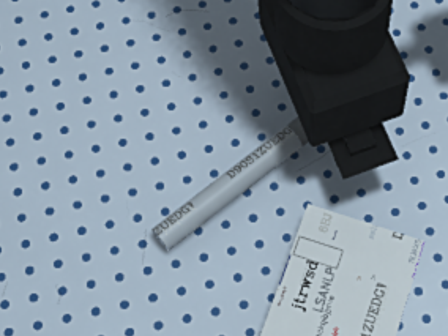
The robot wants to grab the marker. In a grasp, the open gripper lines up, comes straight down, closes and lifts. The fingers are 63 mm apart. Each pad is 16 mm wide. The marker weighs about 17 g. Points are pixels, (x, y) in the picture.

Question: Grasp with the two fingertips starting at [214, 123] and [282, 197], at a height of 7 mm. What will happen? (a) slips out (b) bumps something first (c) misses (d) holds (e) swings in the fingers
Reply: d
